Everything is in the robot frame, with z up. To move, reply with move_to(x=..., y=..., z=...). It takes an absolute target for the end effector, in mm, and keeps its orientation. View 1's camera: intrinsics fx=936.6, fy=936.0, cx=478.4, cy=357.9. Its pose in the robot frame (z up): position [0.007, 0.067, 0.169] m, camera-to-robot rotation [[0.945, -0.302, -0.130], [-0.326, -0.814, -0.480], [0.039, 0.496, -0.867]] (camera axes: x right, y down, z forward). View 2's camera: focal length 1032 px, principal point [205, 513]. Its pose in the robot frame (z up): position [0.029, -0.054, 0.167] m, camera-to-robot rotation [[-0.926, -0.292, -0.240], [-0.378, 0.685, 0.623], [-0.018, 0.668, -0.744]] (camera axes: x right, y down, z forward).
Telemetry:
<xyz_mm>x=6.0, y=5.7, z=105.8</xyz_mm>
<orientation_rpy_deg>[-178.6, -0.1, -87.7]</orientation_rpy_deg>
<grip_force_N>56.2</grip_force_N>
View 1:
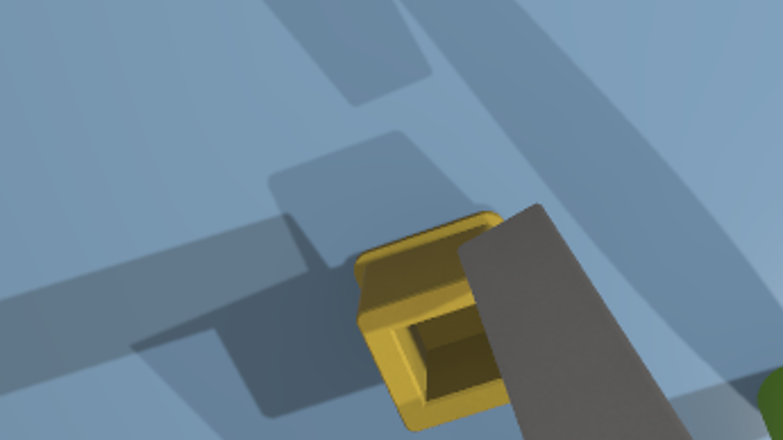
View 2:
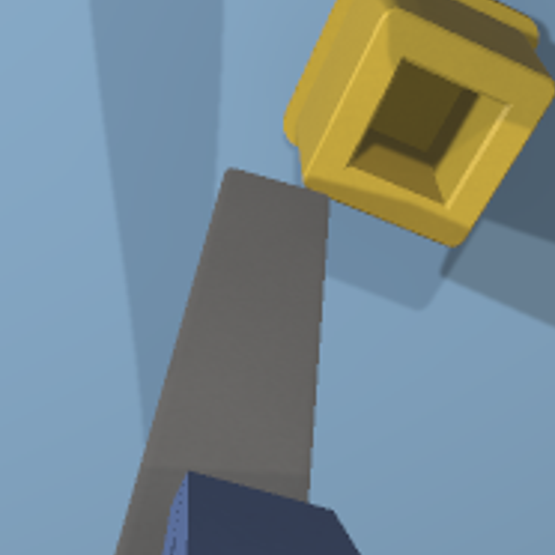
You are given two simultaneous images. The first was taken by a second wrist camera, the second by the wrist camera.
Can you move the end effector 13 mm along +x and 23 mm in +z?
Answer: move_to(x=19.0, y=5.7, z=128.8)
